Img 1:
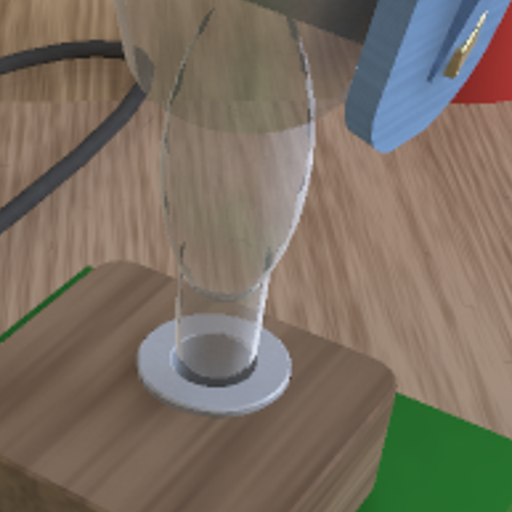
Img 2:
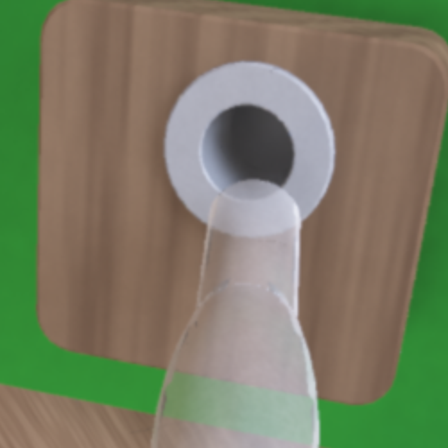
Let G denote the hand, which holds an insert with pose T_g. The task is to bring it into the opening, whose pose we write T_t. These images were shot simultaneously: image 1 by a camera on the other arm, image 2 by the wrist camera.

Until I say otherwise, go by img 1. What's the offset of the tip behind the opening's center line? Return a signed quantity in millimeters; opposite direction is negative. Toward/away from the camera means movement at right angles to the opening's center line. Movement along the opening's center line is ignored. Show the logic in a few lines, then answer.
Img 1: tip at (216, 344), opening at (213, 359)
Img 2: tip at (254, 217), opening at (246, 153)
Let g be the gap along the axis, d the offset away from img 1's camera, and s the offset to the right in img 1
s ≈ 0.2 mm
In img 1 it looks 2.4 mm out along the axis: 0.78 g + 0.63 d = 2.4
In img 2 it looks 7.3 mm across the axis (down is positive): -0.93 d + 0.38 s = 7.3
Solving: g = 9.4 mm, d = -7.8 mm
So: -7.8
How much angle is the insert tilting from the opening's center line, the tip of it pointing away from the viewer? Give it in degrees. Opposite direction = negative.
21
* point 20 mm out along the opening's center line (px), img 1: (222, 260)
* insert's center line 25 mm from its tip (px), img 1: (225, 253)
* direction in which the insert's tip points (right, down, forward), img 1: [0.07, 0.41, 0.91]
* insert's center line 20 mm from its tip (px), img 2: (247, 305)
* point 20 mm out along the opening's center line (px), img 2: (215, 184)
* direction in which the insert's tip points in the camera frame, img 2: [0.06, -0.71, 0.70]
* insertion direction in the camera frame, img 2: [0.22, -0.42, 0.88]
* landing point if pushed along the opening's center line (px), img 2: (266, 201)
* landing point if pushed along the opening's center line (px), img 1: (212, 388)
